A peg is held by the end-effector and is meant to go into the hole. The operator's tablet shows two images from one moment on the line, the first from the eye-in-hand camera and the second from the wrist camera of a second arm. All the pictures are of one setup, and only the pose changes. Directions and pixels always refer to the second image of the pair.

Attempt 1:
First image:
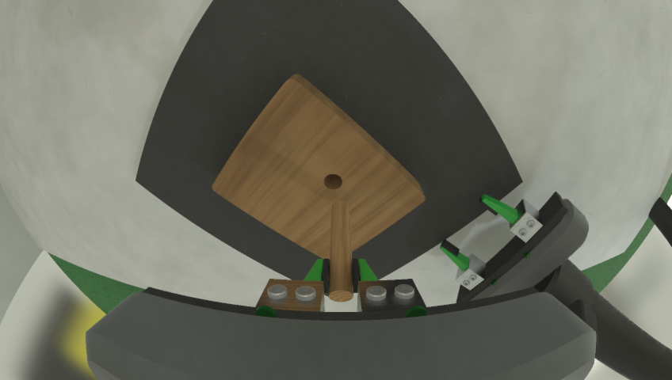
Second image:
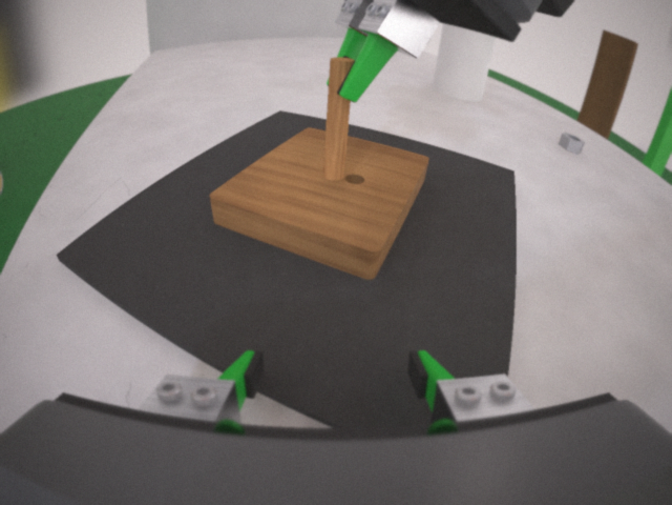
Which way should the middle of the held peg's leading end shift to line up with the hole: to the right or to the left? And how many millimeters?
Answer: 10.2 mm right
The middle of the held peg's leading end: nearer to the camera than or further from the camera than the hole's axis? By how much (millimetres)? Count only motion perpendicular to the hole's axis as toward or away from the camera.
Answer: 8.6 mm nearer
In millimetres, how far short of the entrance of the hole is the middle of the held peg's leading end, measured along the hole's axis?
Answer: 5.6 mm

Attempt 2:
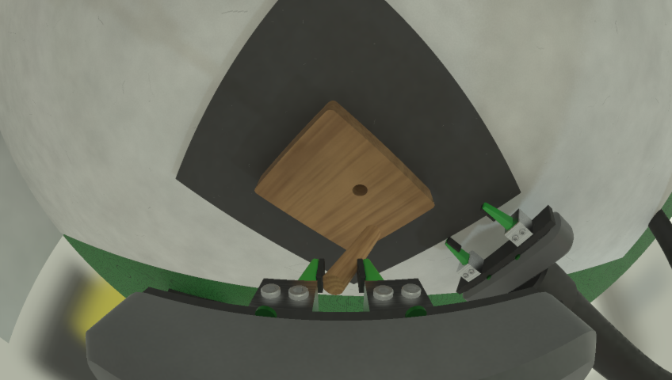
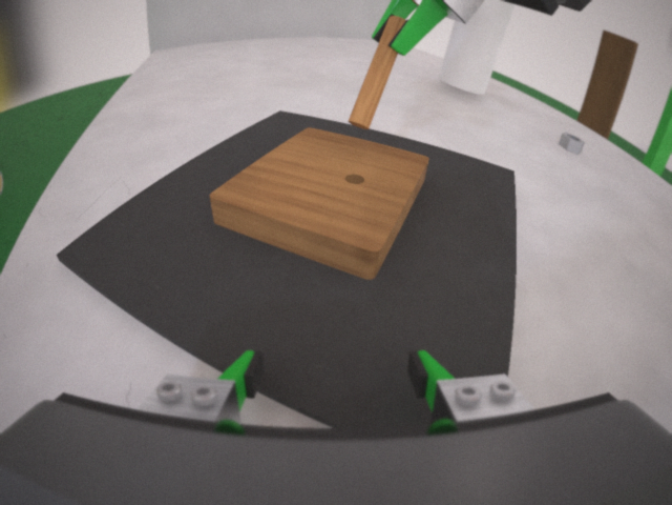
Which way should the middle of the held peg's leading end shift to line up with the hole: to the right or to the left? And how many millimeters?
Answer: 1.0 mm right
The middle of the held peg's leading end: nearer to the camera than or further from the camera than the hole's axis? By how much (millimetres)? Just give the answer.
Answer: 8.4 mm nearer
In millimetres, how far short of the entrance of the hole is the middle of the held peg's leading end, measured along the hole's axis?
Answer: 31.1 mm

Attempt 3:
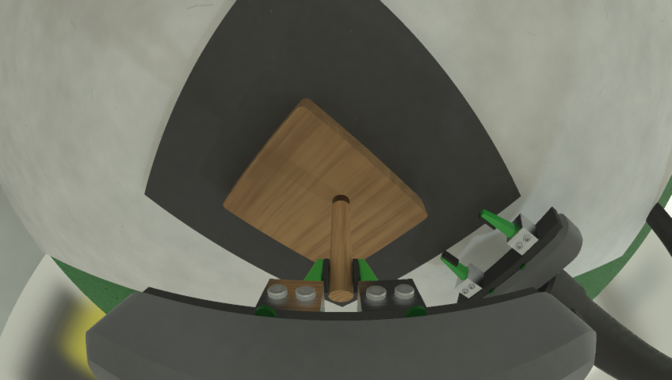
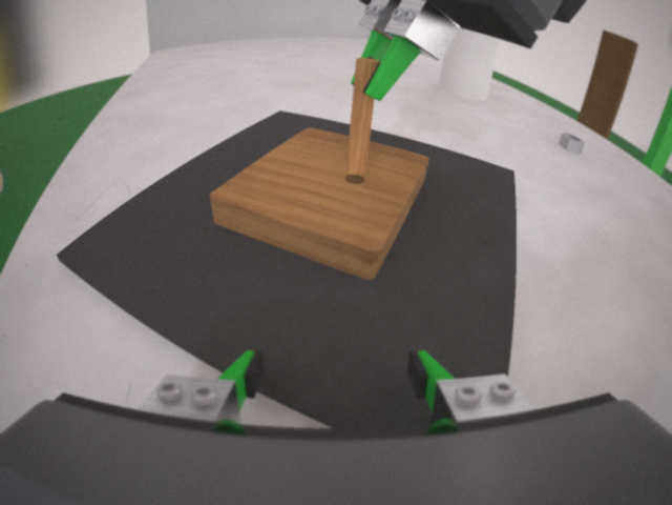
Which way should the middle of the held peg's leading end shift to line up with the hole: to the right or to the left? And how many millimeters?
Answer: 0.0 mm
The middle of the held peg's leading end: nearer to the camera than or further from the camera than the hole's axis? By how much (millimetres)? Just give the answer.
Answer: 0.0 mm
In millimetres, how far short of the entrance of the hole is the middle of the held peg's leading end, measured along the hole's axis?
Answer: 4.9 mm

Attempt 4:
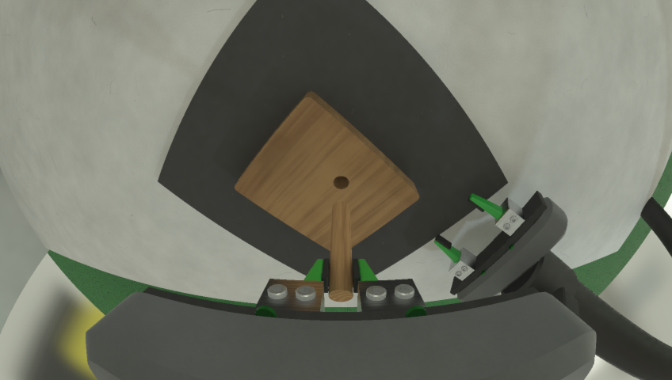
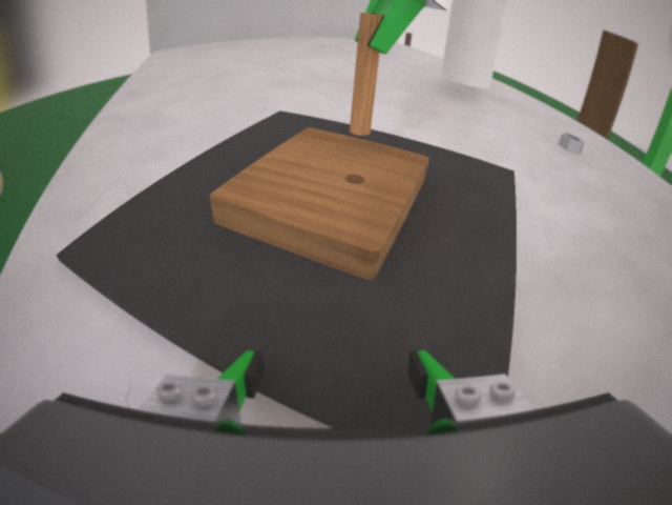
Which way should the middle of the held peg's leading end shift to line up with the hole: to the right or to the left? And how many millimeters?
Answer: 0.0 mm
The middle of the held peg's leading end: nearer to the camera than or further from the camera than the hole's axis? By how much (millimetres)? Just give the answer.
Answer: 0.0 mm
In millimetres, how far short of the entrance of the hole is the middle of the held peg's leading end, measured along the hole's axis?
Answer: 25.1 mm
